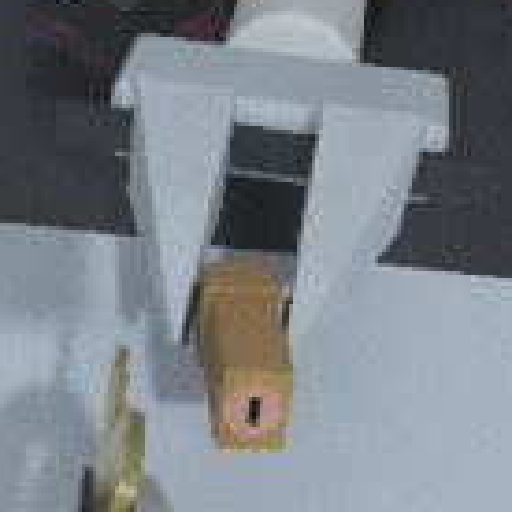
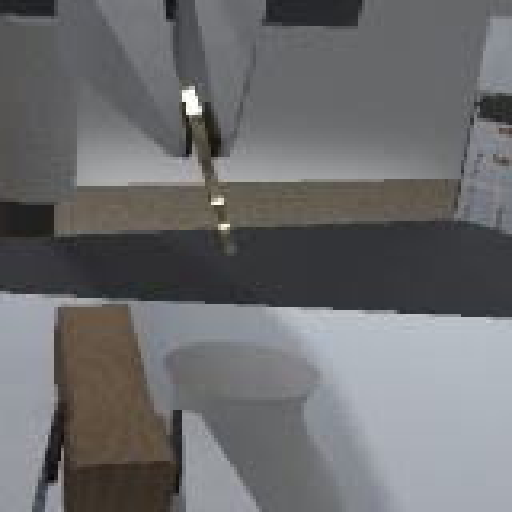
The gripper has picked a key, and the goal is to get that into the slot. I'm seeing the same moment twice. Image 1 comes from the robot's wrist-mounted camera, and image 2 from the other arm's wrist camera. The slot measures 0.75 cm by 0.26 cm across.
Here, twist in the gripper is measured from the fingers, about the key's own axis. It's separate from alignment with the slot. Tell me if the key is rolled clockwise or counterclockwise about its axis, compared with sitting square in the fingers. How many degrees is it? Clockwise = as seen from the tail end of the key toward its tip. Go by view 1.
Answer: Can't tell exactly from this view: somewhere between 42 degrees clockwise and 12 degrees clockwise. A closer look or another angle would help.
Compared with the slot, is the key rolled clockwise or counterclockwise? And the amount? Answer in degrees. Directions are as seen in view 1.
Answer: Can't tell exactly from this view: probably between 41 degrees clockwise and 12 degrees clockwise. A closer look or another angle would help.
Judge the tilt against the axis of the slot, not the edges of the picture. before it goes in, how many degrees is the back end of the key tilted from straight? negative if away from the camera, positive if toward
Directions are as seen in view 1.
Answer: +2°
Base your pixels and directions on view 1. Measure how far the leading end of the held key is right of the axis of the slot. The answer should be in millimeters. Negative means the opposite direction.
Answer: -25.2
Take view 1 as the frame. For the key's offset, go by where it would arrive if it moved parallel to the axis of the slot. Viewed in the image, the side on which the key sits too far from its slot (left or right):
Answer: Left
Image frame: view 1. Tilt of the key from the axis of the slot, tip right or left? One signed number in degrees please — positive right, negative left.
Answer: 3
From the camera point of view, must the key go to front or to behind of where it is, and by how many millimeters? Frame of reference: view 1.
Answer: To behind, 23.4 mm
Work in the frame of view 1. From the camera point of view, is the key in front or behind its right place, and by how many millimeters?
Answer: In front, 23.4 mm
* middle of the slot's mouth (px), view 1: (253, 411)
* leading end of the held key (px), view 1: (121, 349)
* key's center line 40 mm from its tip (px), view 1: (109, 474)
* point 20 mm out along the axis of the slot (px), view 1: (264, 470)
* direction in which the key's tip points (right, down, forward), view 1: [0.05, -0.62, 0.79]
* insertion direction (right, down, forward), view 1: [-0.01, -0.63, 0.78]
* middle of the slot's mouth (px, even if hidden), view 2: (90, 342)
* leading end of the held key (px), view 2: (230, 249)
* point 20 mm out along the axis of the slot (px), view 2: (80, 285)
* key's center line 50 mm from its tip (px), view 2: (197, 130)
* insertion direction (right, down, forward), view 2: [0.15, 0.68, -0.72]
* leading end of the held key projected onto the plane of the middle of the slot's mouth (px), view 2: (237, 268)
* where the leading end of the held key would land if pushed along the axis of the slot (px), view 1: (121, 331)
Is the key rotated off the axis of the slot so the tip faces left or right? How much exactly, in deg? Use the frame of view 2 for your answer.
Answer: left, 4 degrees
